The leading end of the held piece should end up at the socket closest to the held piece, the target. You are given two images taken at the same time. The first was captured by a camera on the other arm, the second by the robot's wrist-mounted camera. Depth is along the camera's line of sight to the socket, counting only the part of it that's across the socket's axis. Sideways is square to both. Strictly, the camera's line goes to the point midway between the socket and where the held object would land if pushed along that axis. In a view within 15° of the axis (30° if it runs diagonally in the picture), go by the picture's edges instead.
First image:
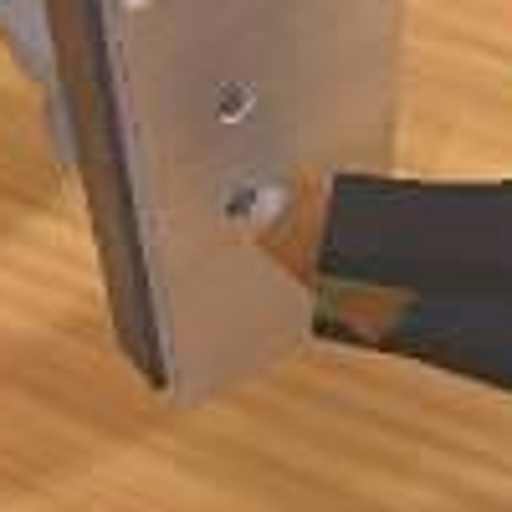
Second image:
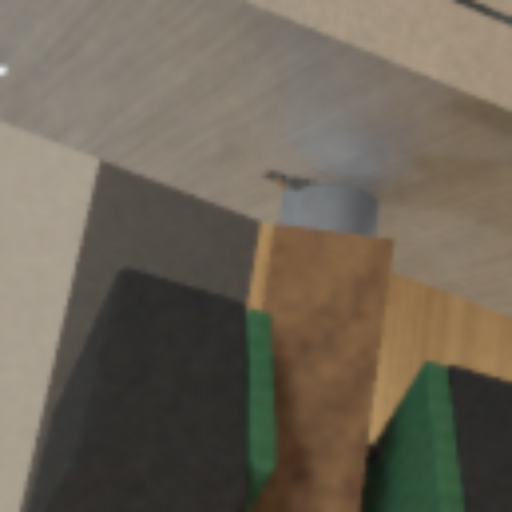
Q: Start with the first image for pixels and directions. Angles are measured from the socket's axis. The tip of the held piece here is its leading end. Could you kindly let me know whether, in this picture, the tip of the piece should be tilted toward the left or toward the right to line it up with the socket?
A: The tip should be tilted toward the right.
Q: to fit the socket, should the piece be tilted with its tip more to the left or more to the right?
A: right
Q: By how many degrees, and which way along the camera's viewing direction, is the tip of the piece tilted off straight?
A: 10° toward the camera
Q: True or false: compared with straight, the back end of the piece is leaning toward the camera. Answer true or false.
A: false
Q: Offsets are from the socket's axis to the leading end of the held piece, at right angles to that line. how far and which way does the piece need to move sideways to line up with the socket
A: 3.4 mm left
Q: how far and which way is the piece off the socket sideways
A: 3.4 mm right
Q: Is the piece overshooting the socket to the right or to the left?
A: right
